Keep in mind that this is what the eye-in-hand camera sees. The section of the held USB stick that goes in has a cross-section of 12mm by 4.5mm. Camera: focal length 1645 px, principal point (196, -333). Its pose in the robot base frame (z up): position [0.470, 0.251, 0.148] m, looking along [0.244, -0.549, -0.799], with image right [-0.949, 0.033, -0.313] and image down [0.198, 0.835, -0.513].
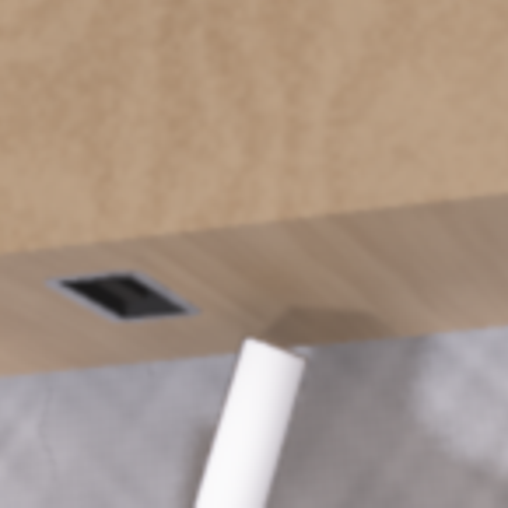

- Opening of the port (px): (126, 297)
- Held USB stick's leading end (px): (274, 350)
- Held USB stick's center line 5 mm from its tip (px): (251, 428)
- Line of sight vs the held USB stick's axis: 87°
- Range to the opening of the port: 11.5 cm
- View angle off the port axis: 78°
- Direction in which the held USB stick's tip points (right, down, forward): [0.32, -0.86, 0.40]
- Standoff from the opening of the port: 2.7 mm
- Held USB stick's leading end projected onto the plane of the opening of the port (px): (272, 308)
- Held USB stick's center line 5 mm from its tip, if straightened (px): (279, 432)
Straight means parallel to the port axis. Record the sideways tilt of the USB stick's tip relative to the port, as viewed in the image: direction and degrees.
Right, 20°
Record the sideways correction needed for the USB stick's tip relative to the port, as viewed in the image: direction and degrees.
Left, 20°
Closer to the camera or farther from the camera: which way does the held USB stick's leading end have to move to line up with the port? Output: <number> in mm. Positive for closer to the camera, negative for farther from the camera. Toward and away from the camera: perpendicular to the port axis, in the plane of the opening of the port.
4.9
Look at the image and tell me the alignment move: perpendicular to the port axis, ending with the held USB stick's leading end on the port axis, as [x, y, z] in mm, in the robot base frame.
[7.8, 0.0, 7.6]
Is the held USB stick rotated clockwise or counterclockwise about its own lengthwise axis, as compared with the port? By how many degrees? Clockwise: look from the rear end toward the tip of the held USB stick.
Clockwise, 19°
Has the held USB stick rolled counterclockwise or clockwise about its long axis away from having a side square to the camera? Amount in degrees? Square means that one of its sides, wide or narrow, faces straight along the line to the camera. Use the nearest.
Clockwise, 1°
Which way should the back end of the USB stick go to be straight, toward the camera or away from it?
Toward the camera, by 8°.
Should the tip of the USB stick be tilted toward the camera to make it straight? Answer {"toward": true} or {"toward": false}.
{"toward": false}
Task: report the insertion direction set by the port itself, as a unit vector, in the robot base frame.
[0.00, -1.00, 0.00]
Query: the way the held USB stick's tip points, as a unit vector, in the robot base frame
[-0.37, -0.93, 0.02]
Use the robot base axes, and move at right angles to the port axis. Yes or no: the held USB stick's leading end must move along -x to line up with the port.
No
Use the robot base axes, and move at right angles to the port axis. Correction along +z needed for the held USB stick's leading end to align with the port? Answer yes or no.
Yes
